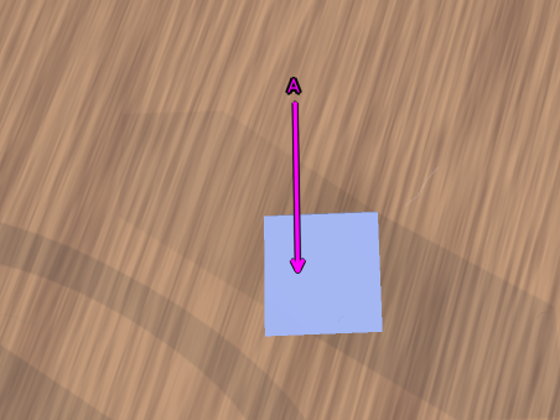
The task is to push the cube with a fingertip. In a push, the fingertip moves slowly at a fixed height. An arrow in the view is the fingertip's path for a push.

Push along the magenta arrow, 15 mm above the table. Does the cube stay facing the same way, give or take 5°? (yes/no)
no

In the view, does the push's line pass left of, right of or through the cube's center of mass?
Left of it

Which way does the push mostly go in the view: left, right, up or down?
down

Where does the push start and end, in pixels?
From [295, 103] to [297, 270]
